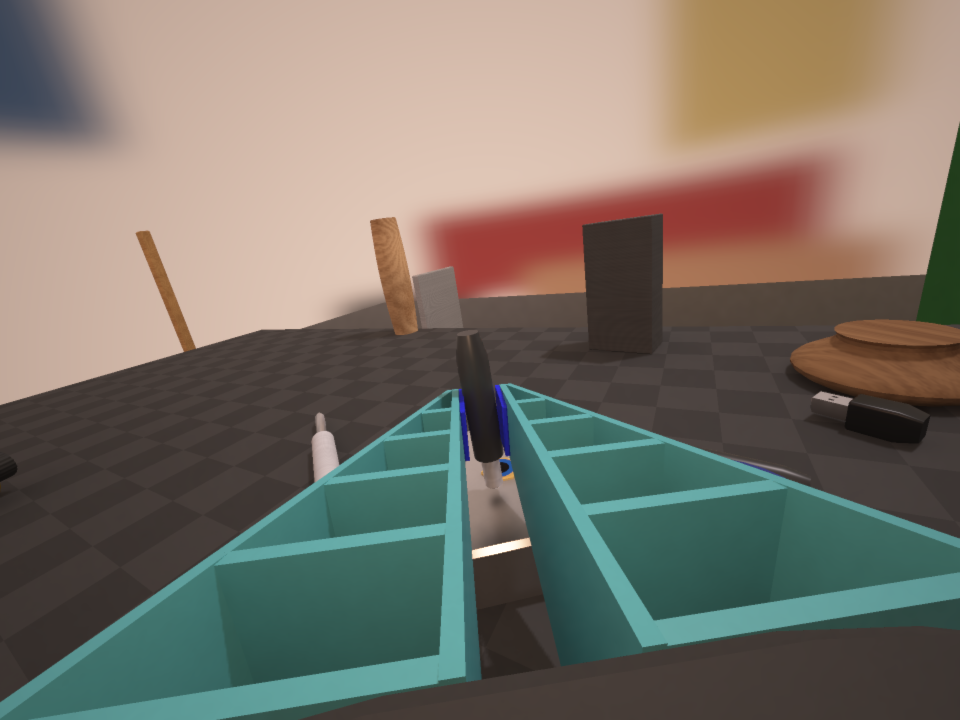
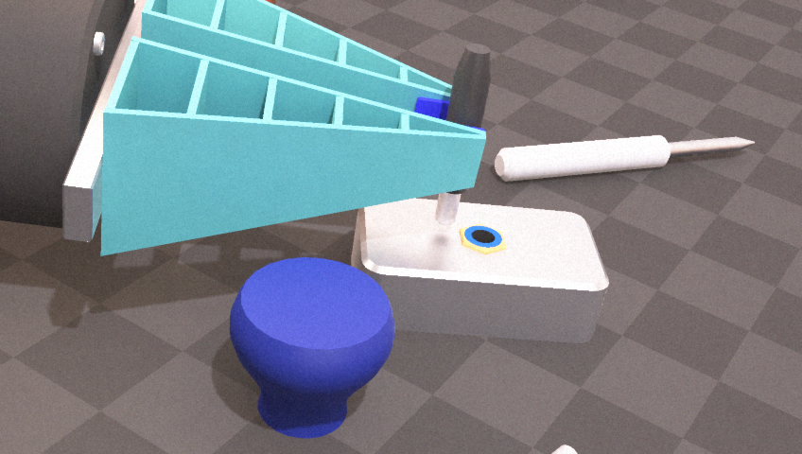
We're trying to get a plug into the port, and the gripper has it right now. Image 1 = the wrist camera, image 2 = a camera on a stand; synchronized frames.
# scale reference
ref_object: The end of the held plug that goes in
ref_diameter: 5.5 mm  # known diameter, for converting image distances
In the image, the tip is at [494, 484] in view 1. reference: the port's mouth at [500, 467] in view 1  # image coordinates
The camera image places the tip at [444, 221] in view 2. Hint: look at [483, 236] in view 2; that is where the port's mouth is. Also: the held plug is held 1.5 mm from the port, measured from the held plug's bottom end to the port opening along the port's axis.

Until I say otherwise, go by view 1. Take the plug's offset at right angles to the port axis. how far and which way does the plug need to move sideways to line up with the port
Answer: 2.6 mm right
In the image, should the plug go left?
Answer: No
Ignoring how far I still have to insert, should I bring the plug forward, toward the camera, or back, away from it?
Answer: I should bring it back.
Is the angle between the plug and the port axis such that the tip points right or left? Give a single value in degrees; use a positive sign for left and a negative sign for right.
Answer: -1.0
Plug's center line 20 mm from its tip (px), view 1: [484, 427]
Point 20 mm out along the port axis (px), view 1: [492, 414]
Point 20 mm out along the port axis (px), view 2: [497, 170]
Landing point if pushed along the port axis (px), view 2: [443, 226]
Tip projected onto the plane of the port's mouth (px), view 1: [495, 488]
